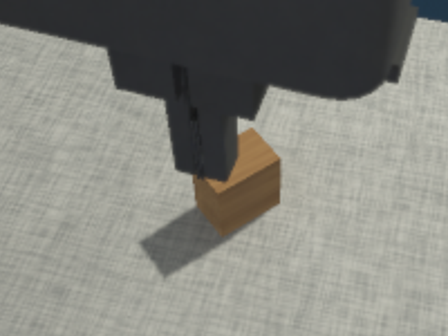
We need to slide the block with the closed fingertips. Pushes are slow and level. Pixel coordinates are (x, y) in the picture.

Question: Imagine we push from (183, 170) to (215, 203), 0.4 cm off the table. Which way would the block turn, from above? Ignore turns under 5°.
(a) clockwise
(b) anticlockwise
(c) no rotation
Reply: b
